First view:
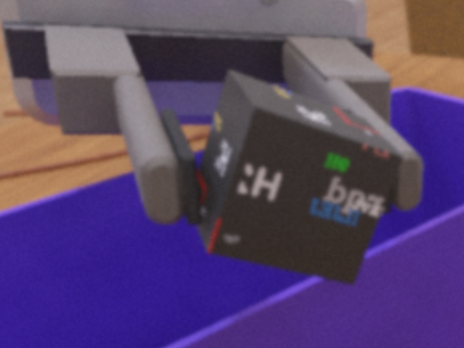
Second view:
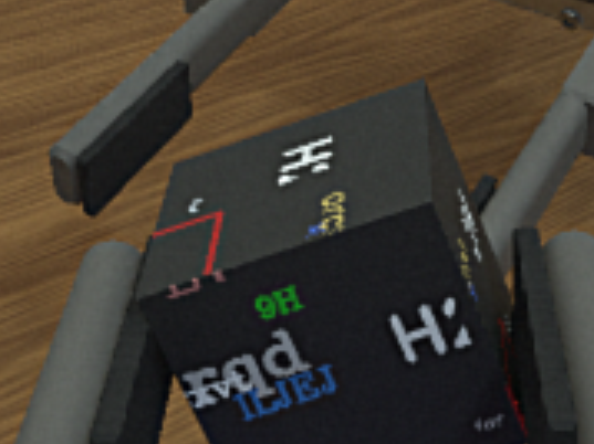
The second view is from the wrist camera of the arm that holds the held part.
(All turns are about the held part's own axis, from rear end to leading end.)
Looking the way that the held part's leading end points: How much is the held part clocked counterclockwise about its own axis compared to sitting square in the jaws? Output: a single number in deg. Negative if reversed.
20
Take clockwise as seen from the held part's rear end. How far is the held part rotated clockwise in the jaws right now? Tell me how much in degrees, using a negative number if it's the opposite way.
-20
